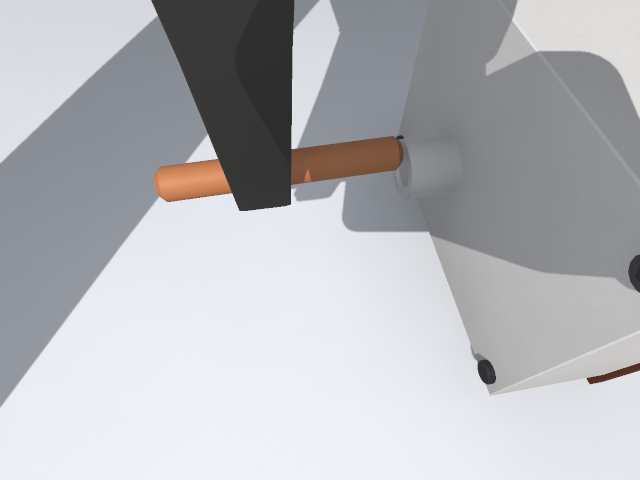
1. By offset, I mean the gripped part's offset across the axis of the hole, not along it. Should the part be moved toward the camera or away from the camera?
away from the camera
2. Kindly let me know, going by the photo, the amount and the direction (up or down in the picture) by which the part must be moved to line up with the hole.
Down, 4.8 mm
